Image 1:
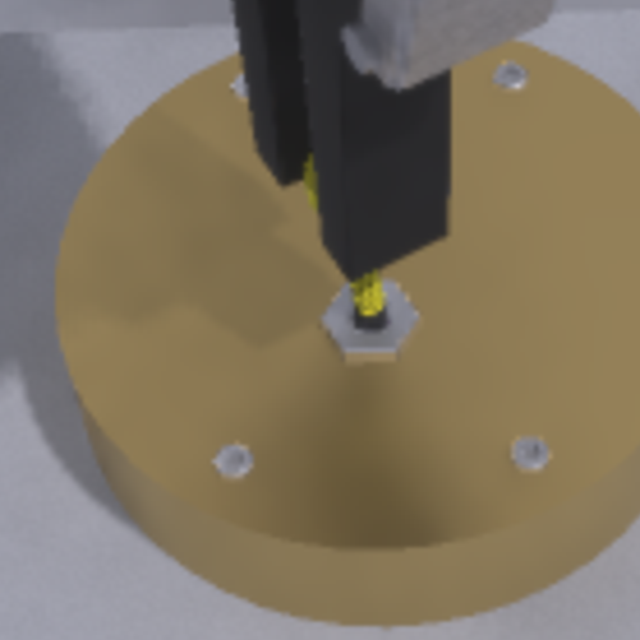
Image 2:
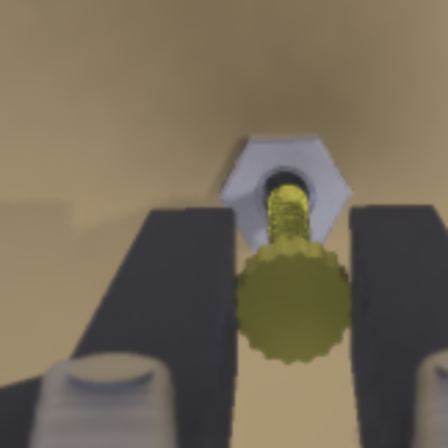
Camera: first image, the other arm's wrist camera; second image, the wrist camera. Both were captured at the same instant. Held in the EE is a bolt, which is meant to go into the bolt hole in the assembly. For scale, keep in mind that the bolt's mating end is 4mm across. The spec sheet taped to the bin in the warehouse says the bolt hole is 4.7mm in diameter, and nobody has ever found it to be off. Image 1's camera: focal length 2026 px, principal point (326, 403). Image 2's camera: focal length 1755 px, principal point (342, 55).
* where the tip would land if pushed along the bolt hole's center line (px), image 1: (370, 315)
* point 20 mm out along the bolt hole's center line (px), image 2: (284, 248)
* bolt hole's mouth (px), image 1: (370, 314)
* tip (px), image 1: (369, 303)
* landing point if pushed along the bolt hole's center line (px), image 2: (287, 197)
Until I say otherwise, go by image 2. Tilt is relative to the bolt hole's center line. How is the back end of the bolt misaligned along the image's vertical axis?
Tilted down
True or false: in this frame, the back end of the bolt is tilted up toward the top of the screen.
False
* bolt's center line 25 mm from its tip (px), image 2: (293, 296)
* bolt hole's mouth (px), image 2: (285, 196)
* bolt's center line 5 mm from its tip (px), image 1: (365, 281)
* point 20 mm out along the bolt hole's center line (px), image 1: (362, 216)
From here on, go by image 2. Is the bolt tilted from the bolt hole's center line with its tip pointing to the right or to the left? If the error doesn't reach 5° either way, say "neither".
neither
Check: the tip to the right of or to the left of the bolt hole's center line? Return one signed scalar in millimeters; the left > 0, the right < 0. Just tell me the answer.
-0.2
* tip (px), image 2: (287, 204)
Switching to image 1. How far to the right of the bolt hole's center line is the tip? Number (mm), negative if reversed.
0.0
